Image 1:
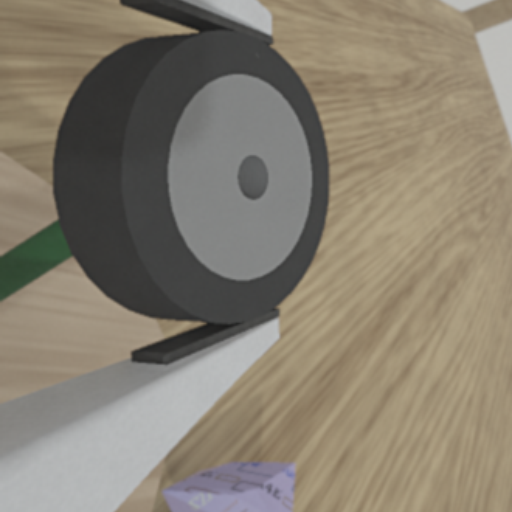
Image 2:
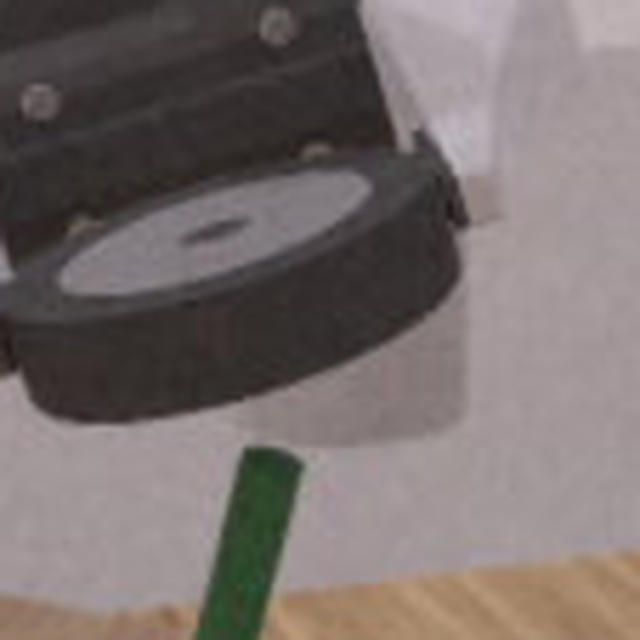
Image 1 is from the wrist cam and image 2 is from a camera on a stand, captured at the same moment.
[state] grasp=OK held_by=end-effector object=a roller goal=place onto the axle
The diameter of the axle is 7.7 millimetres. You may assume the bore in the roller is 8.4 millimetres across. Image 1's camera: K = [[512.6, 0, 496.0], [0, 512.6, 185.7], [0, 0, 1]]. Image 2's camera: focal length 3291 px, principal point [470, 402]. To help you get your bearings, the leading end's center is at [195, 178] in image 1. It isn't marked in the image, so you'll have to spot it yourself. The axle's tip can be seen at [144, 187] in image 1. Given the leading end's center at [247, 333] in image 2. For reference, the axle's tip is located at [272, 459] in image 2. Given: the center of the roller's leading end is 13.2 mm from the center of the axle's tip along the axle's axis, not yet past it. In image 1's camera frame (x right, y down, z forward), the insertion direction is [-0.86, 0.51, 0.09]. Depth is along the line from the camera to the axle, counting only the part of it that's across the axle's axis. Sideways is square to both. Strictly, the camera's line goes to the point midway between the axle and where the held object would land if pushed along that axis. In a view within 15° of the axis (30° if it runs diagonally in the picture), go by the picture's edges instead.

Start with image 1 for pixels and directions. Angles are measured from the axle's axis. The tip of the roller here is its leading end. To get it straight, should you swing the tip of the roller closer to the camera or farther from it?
closer

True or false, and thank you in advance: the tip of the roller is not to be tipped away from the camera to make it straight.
True

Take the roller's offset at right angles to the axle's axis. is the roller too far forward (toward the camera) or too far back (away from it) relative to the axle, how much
too far forward, 6 mm

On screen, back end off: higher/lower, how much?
Lower, 24.5°

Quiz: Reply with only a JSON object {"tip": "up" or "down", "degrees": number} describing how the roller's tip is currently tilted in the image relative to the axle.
{"tip": "up", "degrees": 24.5}
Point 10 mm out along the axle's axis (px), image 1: [184, 162]
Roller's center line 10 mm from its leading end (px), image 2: [221, 254]
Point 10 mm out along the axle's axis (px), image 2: [292, 381]
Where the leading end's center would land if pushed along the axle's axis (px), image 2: [221, 435]
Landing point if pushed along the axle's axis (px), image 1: [140, 212]
